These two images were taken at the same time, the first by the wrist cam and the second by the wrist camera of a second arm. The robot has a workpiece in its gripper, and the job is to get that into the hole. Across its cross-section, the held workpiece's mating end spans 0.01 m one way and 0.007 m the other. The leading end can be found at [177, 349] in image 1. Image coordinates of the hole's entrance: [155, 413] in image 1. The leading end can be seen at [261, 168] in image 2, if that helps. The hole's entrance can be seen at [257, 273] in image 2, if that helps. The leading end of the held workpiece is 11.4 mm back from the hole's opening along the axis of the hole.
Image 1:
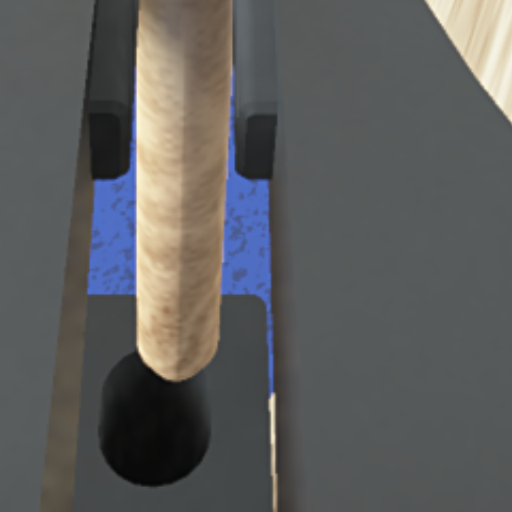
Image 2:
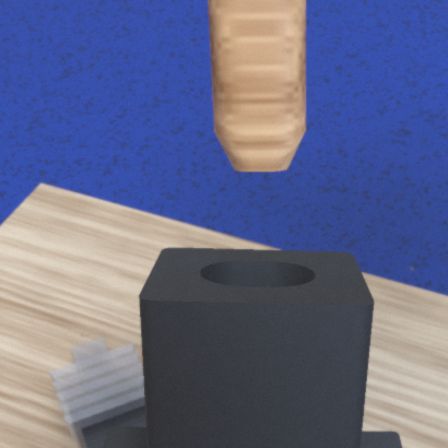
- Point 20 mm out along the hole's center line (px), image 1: [156, 293]
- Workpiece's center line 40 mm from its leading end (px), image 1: [185, 30]
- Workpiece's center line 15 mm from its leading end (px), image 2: [257, 17]
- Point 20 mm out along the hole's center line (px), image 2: [261, 86]
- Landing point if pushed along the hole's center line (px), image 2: [259, 268]
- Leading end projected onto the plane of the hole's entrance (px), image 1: [176, 415]

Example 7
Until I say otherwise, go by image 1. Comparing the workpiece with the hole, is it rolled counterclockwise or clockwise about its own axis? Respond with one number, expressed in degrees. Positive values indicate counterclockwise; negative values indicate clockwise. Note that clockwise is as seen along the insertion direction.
0

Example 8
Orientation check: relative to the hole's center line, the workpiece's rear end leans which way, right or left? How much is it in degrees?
0°

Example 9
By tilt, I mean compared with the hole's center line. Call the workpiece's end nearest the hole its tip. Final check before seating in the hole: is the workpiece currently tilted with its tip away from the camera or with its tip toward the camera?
It is tilted with its tip 3° toward the camera.

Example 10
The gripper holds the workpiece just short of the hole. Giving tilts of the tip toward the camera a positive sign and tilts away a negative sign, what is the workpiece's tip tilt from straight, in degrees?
+3°

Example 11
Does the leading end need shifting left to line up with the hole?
Yes

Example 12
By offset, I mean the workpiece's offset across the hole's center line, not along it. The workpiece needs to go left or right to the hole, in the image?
Left
